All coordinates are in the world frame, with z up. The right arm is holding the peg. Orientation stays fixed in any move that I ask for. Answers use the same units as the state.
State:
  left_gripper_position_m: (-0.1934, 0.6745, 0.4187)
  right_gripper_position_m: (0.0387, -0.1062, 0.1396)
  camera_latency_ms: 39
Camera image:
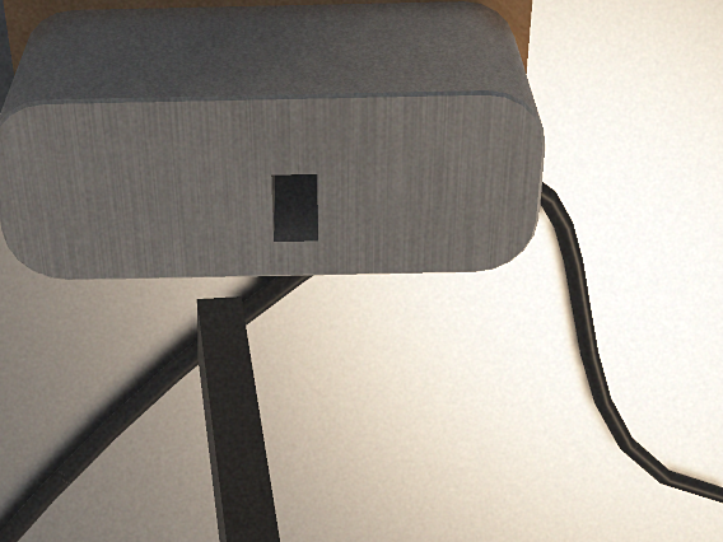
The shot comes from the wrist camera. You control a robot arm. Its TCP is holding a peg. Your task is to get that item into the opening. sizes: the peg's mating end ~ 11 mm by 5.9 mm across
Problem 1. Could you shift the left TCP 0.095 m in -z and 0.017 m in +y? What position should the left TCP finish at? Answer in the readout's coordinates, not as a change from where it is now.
(-0.1934, 0.6915, 0.3237)
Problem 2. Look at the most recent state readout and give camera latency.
39 ms
